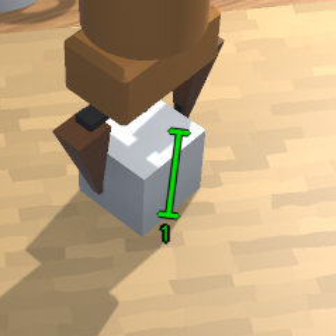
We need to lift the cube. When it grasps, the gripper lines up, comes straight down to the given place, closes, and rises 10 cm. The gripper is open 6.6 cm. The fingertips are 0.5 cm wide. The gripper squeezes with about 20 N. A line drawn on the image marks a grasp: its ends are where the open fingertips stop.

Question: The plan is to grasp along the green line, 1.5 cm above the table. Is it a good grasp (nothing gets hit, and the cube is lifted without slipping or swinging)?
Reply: No
